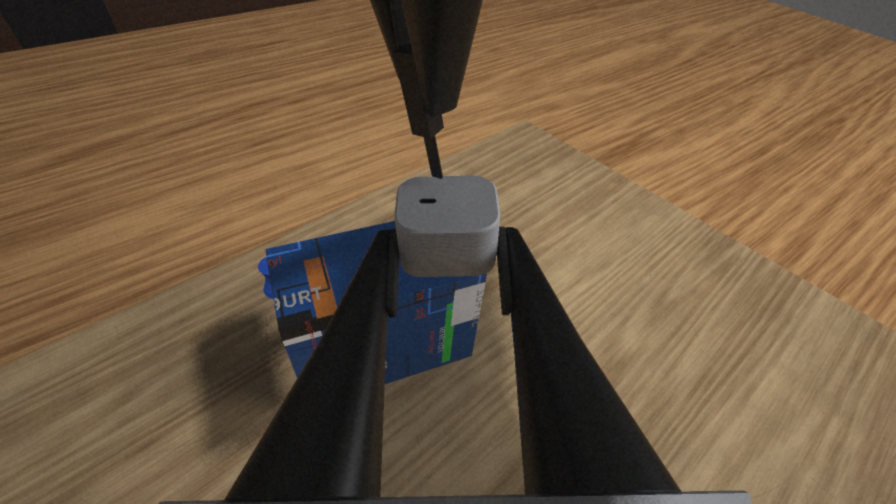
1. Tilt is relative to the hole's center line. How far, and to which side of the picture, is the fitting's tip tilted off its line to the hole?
8° to the right
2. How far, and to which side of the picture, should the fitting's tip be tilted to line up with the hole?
8° to the left
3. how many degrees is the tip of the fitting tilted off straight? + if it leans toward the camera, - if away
+2°
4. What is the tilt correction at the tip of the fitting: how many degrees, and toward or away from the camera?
2° away from the camera
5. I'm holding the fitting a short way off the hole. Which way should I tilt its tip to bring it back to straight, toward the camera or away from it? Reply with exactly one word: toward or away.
away
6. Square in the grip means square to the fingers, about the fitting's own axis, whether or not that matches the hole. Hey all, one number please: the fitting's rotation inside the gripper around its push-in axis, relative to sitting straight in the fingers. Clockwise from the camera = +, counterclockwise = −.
-29°
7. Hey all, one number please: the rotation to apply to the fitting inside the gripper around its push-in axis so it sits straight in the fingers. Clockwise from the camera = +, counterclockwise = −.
29°
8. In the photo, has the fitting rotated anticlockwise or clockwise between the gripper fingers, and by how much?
It has rotated 29° anticlockwise between the fingers.
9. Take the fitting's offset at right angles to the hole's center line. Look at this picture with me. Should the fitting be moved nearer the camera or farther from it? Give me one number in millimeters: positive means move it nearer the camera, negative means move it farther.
+7.7 mm
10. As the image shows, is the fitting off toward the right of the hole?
Yes
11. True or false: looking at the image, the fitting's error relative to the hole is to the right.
True
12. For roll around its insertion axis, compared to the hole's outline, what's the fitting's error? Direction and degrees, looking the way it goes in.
Clockwise 35°
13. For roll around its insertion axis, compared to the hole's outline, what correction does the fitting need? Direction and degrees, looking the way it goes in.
Counterclockwise 35°
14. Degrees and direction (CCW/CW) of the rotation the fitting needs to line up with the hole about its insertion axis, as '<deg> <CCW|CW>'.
35 CCW
